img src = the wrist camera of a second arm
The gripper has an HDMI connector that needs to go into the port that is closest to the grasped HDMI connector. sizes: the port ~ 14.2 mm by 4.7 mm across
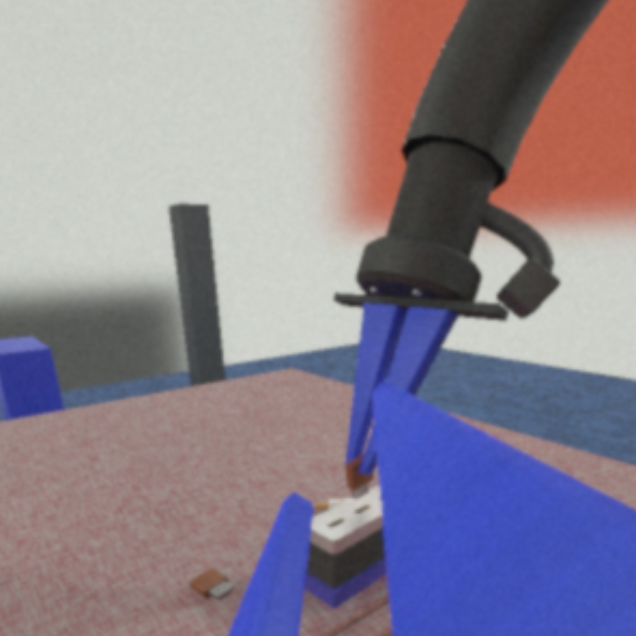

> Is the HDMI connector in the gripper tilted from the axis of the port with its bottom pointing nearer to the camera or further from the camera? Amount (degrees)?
Further, 5°
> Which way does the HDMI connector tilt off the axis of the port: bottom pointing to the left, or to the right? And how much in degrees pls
Right, 5°
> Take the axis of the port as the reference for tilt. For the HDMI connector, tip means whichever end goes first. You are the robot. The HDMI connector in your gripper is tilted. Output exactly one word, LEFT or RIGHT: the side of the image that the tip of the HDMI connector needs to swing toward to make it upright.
LEFT
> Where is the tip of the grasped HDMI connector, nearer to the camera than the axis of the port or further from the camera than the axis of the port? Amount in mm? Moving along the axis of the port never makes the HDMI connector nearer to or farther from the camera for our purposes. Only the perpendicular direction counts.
Unclear from this view: somewhere between 5 mm nearer and 9 mm further. I'd look again from closer, or from another side.
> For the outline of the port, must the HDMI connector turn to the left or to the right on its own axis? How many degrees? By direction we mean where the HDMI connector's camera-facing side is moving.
Can't tell exactly from this view: probably between 35° left and 14° right. I'd look again from closer, or from another side.
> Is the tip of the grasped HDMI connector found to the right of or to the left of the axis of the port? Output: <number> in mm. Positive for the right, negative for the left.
-1
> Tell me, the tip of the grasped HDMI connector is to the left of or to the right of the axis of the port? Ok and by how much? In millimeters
Left, 1 mm
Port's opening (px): [362, 509]
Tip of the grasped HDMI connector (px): [361, 494]
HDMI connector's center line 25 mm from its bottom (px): [358, 462]
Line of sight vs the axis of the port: 61°
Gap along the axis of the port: 9 mm
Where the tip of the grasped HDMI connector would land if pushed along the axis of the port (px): [361, 506]
